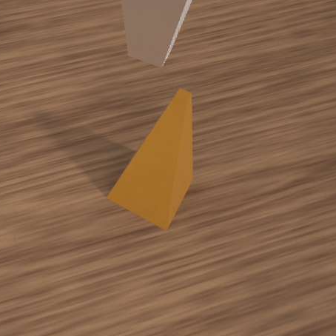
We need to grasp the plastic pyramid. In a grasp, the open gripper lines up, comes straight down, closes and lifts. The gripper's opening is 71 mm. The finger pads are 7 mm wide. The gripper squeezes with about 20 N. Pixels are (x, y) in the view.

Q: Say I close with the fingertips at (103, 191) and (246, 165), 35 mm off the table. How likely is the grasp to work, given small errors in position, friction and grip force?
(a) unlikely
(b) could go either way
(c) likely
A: a
